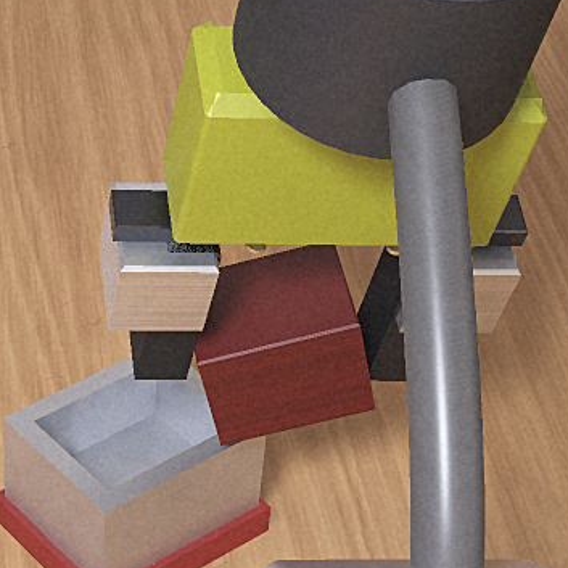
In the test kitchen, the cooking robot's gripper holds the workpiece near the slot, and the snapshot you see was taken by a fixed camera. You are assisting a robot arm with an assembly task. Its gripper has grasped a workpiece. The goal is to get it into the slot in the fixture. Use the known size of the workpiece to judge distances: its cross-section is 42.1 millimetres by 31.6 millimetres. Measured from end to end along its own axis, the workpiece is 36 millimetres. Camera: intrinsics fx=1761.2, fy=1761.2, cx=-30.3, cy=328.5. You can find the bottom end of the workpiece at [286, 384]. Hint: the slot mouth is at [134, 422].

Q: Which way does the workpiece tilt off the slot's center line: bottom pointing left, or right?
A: Right

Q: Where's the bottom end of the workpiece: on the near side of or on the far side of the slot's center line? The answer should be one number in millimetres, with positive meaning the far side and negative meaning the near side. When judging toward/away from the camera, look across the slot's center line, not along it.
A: 7

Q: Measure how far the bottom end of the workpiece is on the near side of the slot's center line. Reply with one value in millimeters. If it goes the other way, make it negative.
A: -7

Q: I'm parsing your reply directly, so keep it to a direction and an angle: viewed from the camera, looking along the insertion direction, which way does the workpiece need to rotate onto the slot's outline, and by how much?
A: counterclockwise 31°

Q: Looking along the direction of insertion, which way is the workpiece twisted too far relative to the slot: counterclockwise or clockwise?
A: clockwise

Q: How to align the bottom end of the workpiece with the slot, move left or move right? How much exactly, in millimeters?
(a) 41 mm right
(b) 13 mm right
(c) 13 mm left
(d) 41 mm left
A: d

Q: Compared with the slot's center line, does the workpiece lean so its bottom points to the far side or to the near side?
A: Far side

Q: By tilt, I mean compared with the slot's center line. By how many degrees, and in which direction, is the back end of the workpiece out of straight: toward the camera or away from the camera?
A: 12°, toward the camera
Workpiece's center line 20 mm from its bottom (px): [275, 338]
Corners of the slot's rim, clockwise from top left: [33, 421], [157, 360], [235, 424], [108, 490]
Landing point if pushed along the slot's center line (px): [282, 417]
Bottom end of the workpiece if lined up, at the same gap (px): [135, 389]
